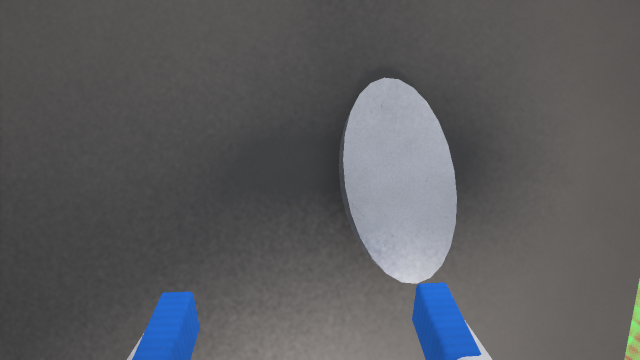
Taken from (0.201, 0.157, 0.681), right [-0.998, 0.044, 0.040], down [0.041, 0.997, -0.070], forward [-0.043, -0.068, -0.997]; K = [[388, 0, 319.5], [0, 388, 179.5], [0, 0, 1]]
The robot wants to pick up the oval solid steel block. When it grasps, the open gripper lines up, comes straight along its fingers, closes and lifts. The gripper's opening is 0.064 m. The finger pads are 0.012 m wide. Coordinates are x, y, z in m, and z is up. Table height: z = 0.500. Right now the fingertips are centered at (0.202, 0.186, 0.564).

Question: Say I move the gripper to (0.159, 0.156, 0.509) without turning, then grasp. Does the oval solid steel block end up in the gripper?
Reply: Yes.

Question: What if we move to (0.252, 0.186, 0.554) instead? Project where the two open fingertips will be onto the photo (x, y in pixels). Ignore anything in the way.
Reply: (41, 310) and (247, 303)

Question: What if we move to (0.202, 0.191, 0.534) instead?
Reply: (220, 302) and (391, 295)

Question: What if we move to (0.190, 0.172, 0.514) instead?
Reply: (255, 243) and (404, 238)

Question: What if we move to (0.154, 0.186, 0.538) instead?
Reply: (347, 284) and (519, 278)

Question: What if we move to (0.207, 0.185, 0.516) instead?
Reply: (216, 277) and (369, 272)

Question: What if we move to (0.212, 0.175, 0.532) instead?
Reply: (192, 259) and (362, 253)
